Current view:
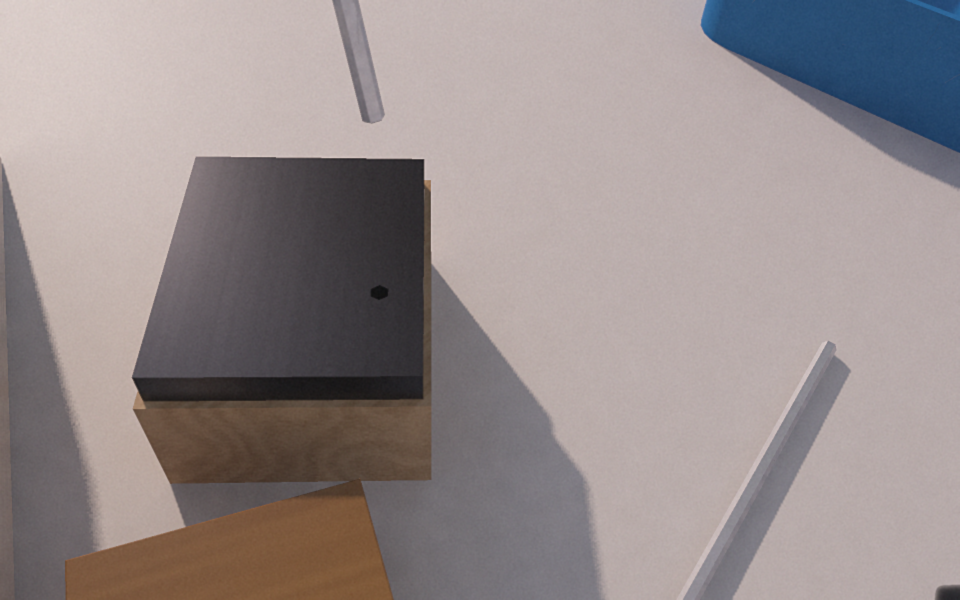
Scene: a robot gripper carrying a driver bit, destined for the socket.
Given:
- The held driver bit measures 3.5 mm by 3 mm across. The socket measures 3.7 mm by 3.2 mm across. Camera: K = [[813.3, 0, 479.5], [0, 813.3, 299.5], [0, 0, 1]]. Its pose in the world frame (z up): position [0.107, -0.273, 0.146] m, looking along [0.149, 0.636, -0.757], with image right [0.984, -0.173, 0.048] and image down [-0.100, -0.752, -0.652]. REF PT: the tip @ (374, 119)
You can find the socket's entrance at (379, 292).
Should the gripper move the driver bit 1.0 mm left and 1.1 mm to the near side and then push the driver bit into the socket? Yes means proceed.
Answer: No. That move goes the wrong way. Swing the driver bit's top 9 deg right and 14 deg to the near side, pivoting on its tip. Roll it 11 deg counterclockwise, as seen from its top. Shift the driver bit 1.0 mm left and 1.1 mm to the far side. Then push it straight in.
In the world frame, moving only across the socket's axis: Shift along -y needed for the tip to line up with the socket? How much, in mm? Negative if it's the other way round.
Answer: -1.1
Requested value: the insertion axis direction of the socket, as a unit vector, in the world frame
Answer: [0.00, 0.00, -1.00]
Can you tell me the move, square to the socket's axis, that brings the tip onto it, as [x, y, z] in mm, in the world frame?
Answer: [-0.9, 1.1, 0.0]
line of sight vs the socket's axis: 41 deg
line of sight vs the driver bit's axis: 68 deg
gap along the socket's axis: 39.3 mm
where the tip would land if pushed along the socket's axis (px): (385, 296)
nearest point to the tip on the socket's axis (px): (367, 115)
